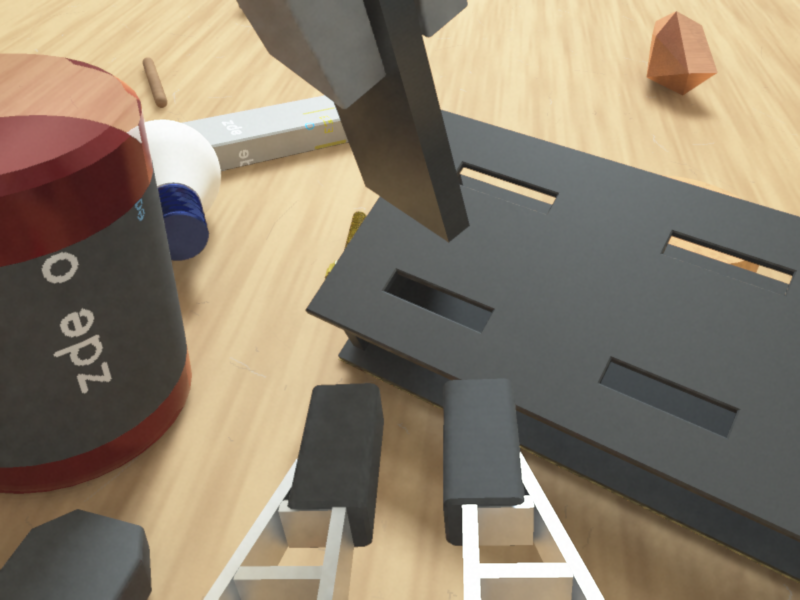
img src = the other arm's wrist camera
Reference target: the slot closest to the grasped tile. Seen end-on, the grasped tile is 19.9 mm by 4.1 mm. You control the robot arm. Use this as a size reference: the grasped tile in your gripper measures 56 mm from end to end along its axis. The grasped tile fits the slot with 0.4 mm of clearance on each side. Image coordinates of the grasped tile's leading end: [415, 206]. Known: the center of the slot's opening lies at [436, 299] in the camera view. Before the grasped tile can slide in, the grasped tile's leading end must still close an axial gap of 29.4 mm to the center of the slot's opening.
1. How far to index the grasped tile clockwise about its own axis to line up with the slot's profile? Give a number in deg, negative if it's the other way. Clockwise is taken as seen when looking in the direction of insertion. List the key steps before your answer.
Across its tip, its midline runs from [405, 214] to [425, 198]
Matched to the slot, that would run from [408, 215] to [422, 197]
So it's rolled about 17° clockwise
Final answer: -17
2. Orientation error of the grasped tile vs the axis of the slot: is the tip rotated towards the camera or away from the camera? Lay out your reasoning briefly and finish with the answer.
If it were straight, the grasped tile would be seen about 37° from end-on
It's seen about 48° from end-on
Its tail end leans 48 - 37 = 11° away from the camera, so its tip points towards the camera
Final answer: Towards
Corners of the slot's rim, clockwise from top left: [396, 269], [493, 309], [480, 332], [383, 290]
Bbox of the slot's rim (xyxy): [383, 269, 493, 332]
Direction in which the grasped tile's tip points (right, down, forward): [0.24, 0.62, 0.74]
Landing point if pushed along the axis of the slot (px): [445, 296]
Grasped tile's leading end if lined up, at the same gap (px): [404, 209]
